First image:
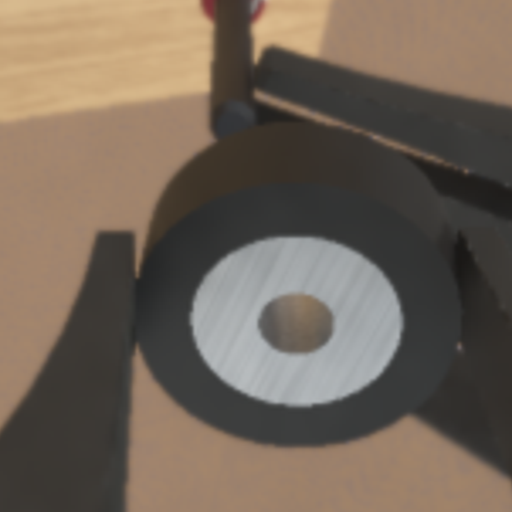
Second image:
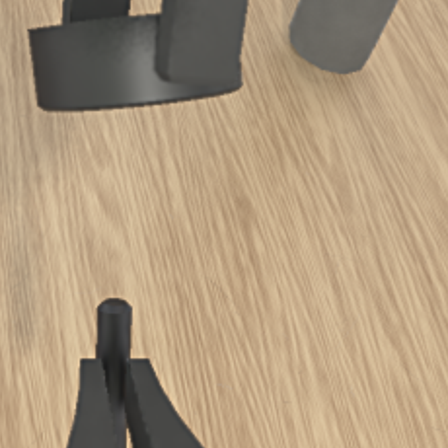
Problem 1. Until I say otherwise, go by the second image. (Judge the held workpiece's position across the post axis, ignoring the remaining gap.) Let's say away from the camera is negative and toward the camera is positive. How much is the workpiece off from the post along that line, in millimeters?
+7.6 mm
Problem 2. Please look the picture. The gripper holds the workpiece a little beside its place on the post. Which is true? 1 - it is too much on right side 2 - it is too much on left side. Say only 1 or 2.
1
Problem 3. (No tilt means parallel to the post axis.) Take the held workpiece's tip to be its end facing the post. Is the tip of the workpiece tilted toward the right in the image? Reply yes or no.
yes
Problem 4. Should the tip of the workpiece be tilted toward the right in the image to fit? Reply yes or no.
no
